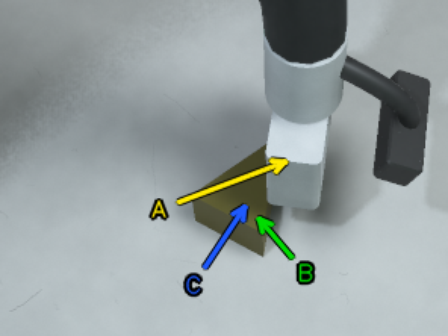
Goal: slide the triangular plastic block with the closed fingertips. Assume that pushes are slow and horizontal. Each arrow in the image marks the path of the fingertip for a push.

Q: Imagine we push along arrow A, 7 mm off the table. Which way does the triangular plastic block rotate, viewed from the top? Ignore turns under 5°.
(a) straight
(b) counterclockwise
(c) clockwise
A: c
